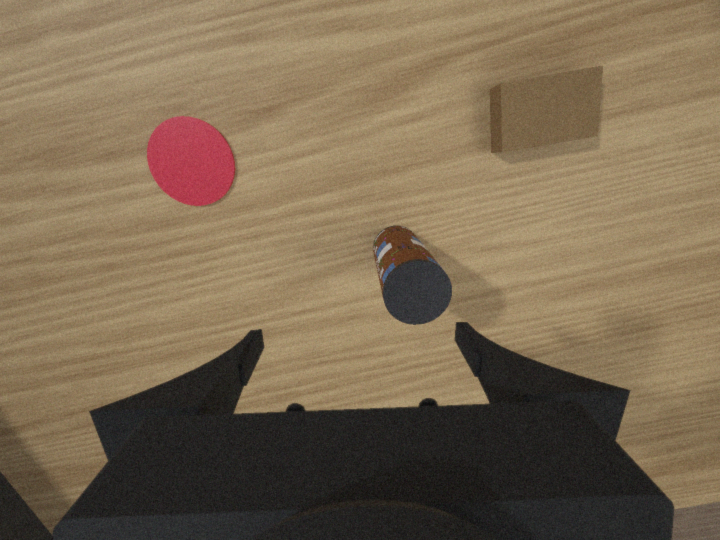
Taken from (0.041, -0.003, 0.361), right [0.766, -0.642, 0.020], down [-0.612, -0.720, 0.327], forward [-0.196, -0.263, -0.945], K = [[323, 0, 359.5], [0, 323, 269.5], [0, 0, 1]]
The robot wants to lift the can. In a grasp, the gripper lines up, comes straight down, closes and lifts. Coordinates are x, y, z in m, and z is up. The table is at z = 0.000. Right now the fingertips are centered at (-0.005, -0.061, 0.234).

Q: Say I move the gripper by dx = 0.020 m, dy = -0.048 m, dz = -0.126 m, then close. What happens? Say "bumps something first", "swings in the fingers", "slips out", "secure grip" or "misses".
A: secure grip

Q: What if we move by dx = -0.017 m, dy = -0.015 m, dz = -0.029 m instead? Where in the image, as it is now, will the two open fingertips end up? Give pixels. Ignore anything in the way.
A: (275, 346) and (429, 340)

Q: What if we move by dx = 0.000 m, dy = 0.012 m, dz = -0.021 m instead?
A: (257, 299) and (428, 293)

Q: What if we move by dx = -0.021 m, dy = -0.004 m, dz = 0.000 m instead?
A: (237, 370) and (422, 363)

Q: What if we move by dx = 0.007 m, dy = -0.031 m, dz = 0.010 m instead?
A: (320, 387) and (515, 379)
